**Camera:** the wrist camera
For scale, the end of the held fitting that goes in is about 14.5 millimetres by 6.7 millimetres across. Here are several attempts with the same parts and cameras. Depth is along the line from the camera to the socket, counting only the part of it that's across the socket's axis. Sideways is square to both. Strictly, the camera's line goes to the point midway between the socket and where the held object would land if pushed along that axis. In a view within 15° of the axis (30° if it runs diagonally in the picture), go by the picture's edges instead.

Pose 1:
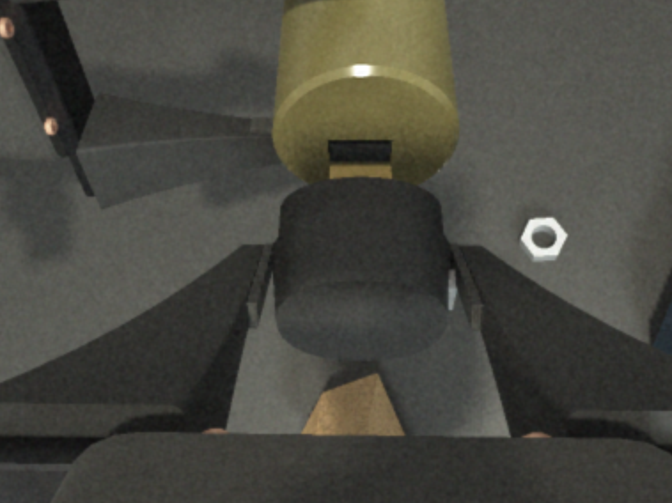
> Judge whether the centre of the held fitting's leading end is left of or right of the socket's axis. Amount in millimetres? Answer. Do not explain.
0.0 mm
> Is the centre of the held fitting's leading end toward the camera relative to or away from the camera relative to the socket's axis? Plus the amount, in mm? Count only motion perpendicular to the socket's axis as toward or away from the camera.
0.0 mm
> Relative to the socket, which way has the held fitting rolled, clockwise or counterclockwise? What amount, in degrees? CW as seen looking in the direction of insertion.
0°
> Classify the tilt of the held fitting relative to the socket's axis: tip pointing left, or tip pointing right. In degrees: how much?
0°
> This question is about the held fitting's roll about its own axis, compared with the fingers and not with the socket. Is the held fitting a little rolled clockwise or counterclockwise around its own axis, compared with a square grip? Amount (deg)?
0°
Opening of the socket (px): [359, 151]
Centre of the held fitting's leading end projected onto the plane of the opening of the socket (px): [359, 151]
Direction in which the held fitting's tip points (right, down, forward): [0.02, -0.82, 0.58]

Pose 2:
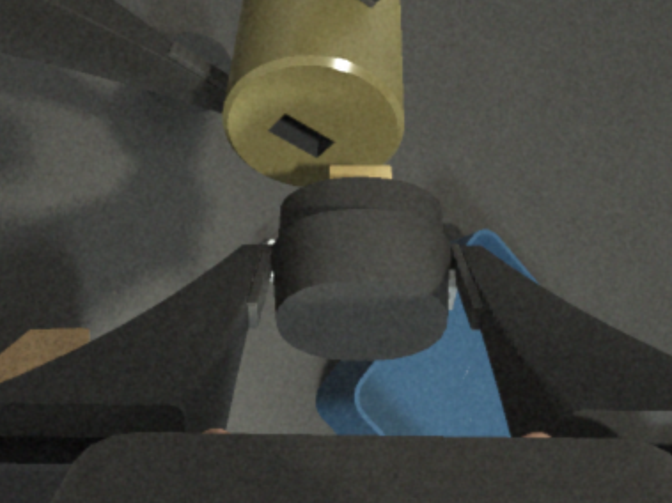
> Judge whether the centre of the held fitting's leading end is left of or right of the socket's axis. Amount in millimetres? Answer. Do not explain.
Right, 14.9 mm
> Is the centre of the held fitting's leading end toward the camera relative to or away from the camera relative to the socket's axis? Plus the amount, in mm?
Toward, 0.9 mm
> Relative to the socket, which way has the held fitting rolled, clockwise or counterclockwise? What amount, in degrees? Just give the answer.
Counterclockwise, 39°
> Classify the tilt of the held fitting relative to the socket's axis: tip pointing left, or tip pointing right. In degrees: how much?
Left, 1°
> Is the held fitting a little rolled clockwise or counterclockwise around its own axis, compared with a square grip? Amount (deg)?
0°
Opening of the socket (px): [301, 136]
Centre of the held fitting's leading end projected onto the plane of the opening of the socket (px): [360, 136]
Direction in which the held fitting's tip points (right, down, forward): [0.02, -0.82, 0.58]

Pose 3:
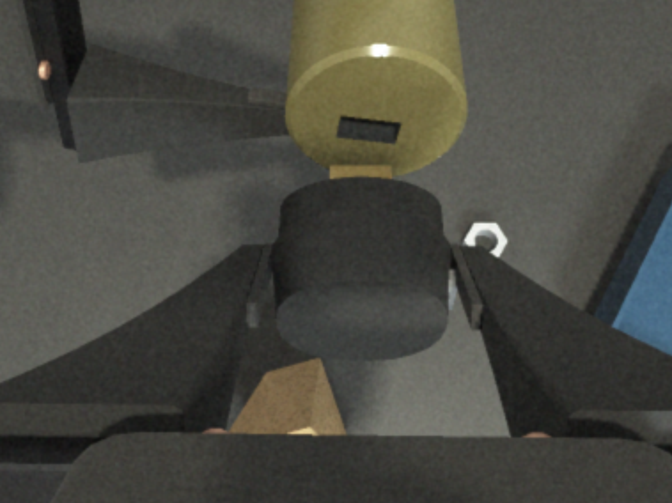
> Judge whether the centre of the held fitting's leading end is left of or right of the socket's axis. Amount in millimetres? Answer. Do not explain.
Left, 2.2 mm
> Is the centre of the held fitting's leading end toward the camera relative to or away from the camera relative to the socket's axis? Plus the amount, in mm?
Toward, 0.5 mm
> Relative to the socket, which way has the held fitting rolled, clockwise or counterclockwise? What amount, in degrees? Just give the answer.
Counterclockwise, 9°
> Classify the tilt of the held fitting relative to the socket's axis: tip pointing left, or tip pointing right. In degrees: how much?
0°
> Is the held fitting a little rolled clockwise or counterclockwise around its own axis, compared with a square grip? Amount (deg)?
0°
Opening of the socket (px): [368, 130]
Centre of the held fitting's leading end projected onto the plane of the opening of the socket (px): [359, 129]
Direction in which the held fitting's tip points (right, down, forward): [0.02, -0.82, 0.58]

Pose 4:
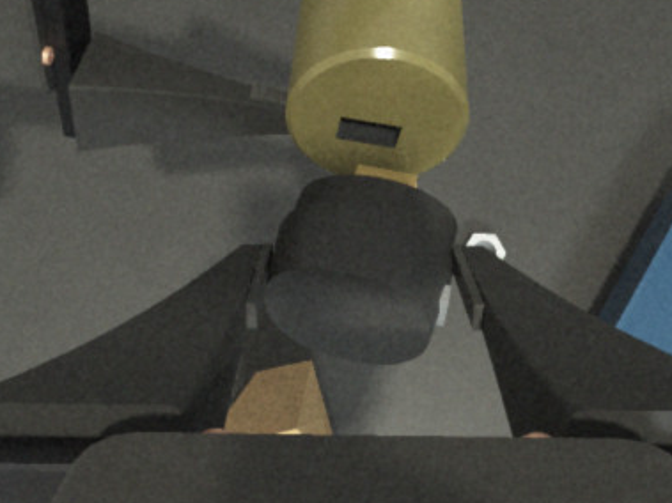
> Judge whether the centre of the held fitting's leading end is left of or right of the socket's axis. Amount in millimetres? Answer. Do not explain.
Right, 5.0 mm
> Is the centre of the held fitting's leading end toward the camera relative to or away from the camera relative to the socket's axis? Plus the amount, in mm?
Away, 1.1 mm
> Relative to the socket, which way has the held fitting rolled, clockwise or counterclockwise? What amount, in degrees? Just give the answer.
Counterclockwise, 11°
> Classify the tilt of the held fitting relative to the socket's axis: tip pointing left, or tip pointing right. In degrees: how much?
Right, 11°
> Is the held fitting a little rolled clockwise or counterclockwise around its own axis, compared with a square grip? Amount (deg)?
0°
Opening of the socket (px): [368, 132]
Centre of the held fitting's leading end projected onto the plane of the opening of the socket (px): [388, 136]
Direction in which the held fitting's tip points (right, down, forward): [0.26, -0.77, 0.59]

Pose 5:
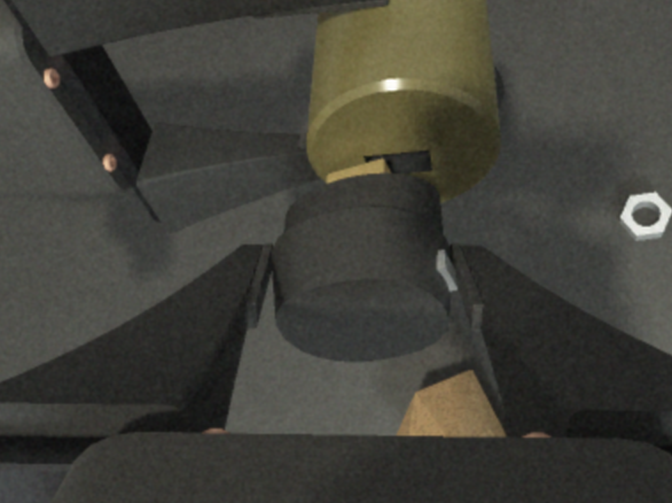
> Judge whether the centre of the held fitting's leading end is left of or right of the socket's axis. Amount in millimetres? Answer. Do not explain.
Left, 9.0 mm
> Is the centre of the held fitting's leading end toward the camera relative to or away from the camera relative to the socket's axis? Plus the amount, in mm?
Away, 1.8 mm
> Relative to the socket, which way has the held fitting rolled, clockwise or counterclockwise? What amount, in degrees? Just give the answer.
Counterclockwise, 13°
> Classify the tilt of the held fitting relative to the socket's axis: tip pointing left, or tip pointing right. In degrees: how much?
Left, 2°
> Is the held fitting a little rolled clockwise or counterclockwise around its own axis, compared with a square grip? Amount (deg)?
Counterclockwise, 23°
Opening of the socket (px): [398, 163]
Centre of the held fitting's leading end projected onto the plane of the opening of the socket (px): [360, 168]
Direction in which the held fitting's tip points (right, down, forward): [0.02, -0.82, 0.58]

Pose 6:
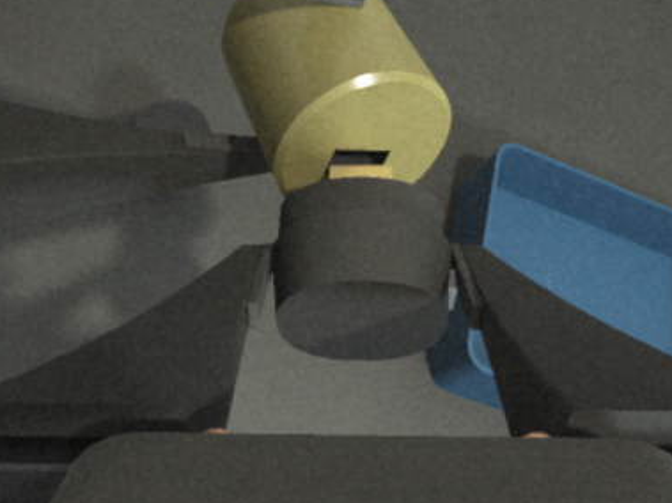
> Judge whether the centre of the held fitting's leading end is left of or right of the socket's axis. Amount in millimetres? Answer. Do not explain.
Left, 0.8 mm
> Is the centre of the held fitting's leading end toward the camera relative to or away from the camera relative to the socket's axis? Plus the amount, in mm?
Away, 1.4 mm
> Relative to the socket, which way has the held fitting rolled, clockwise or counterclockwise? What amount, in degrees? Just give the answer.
Counterclockwise, 23°
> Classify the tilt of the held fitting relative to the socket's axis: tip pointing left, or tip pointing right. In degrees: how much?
Right, 20°
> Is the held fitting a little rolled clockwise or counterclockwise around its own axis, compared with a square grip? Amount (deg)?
0°
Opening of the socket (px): [357, 162]
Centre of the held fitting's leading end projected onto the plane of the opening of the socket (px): [356, 166]
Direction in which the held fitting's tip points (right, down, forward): [0.02, -0.82, 0.58]

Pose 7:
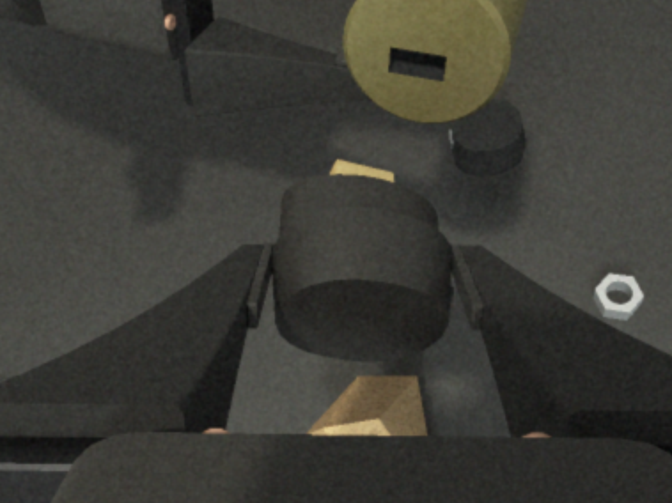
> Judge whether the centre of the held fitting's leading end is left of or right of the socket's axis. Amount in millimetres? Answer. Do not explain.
Left, 1.7 mm
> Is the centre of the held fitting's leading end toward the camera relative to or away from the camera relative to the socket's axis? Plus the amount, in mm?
Away, 7.4 mm
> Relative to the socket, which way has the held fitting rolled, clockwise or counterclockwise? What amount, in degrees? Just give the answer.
Clockwise, 19°
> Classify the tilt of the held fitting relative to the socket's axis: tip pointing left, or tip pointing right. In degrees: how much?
Left, 19°
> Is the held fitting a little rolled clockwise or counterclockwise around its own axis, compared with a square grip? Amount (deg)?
Clockwise, 19°
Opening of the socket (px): [417, 64]
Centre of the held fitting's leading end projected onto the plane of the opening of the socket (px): [401, 83]
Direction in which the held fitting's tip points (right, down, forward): [0.02, -0.82, 0.58]

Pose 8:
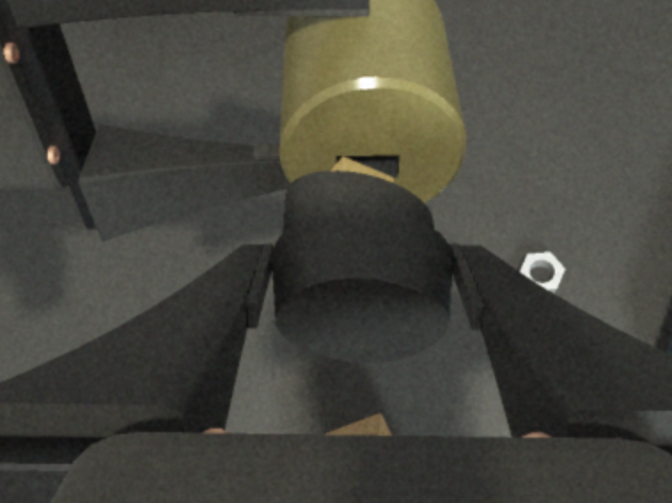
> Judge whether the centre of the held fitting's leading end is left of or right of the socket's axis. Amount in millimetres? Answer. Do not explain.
Left, 1.8 mm
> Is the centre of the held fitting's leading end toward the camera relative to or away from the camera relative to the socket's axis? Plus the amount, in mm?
Toward, 1.9 mm
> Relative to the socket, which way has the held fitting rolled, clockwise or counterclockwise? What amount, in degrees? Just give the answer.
Clockwise, 32°
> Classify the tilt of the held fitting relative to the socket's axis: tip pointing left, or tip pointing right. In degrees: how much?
Right, 2°
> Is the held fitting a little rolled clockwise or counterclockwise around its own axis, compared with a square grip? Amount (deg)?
Clockwise, 32°
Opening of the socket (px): [367, 167]
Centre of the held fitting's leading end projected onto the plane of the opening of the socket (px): [359, 161]
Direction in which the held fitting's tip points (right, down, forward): [0.02, -0.82, 0.58]
